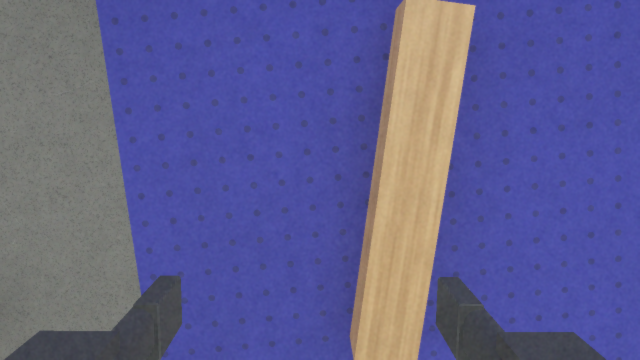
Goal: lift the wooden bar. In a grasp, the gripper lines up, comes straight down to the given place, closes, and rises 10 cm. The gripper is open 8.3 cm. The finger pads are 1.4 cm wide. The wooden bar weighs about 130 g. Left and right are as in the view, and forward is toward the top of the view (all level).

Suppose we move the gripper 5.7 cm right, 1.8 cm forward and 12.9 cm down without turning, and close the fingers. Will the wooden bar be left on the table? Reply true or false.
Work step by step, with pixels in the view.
Open fingertips: (337, 184) and (477, 185)
Their height above the table: 0.5 cm
Way in: clear.
The fingers overlap it by 2.6 cm from their tips.
Width at the pads: 3.7 cm
Once gripped, the pads press on it about 5° from head-on.
Weight: about 130 g
Center of mass: (405, 188), 0.0 cm horizontally from the middle of where it's gripped
The pads can hold that.
Answer: false

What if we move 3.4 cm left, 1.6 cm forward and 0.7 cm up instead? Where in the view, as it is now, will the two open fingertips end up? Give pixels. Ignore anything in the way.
(62, 261) and (335, 263)

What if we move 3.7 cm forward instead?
(178, 187) and (441, 189)

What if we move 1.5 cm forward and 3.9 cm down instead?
(206, 227) and (412, 228)

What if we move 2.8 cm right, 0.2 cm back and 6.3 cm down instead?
(279, 251) and (460, 252)

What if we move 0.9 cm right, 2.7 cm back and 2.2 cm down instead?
(224, 346) and (442, 346)

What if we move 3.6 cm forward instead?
(177, 189) and (440, 191)

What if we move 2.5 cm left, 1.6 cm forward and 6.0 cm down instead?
(159, 212) and (346, 214)
